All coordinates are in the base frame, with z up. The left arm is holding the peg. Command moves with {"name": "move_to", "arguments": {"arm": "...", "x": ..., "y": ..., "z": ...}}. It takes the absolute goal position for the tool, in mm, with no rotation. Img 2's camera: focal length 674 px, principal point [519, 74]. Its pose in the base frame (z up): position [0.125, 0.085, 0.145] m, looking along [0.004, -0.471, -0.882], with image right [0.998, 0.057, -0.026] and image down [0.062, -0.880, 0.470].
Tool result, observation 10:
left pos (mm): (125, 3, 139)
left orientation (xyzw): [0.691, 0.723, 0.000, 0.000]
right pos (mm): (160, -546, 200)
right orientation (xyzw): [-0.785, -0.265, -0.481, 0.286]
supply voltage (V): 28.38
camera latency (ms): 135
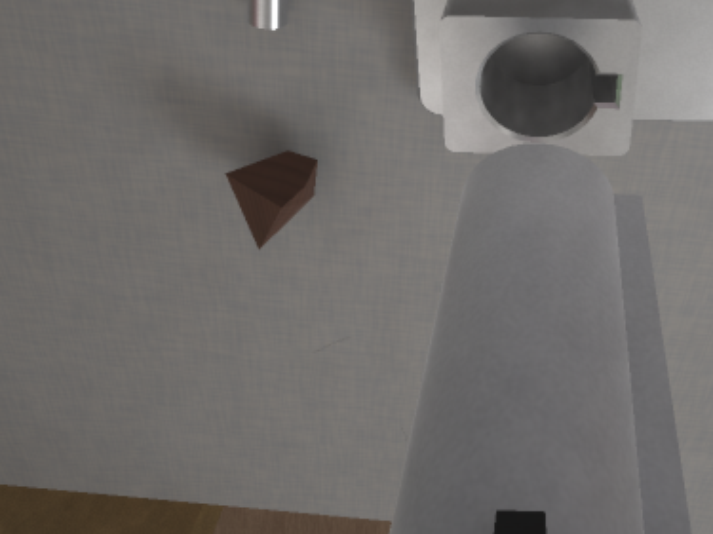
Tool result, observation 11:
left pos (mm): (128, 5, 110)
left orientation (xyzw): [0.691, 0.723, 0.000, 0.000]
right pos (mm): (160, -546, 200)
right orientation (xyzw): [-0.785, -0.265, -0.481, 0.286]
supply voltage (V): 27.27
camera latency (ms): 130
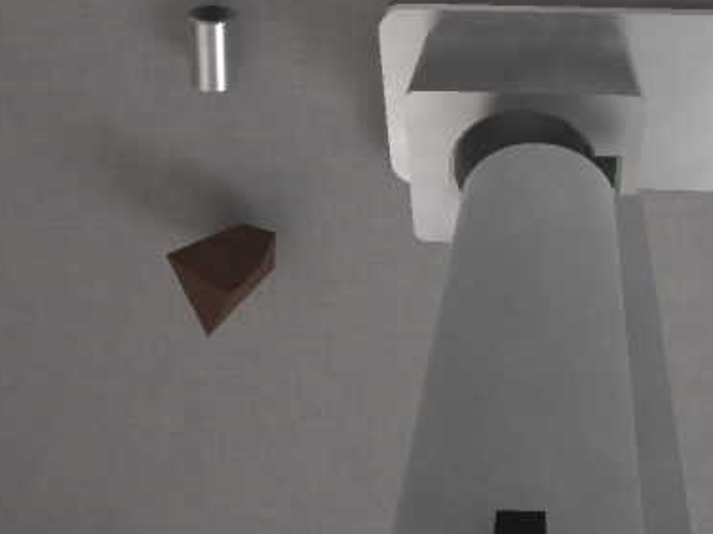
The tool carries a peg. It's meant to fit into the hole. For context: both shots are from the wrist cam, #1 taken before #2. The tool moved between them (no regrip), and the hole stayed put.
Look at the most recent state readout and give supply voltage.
27.27 V
